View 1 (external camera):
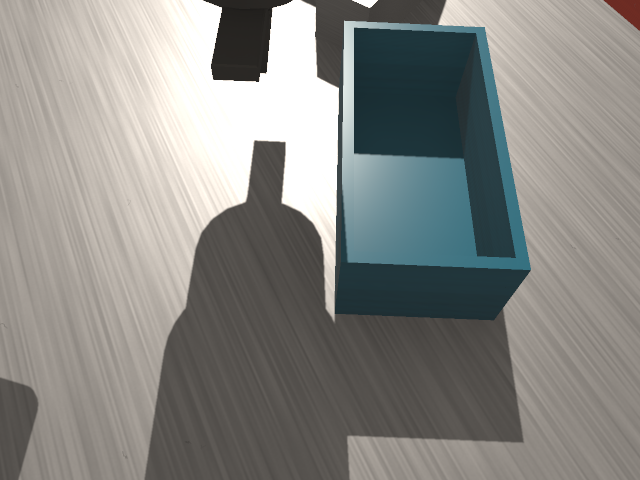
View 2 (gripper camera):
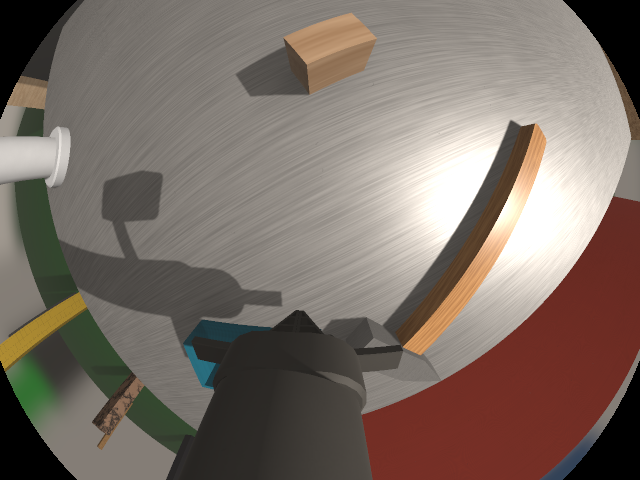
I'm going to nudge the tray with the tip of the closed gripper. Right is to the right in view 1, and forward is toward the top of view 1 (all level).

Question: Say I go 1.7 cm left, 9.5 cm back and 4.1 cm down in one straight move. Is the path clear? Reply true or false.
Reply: false
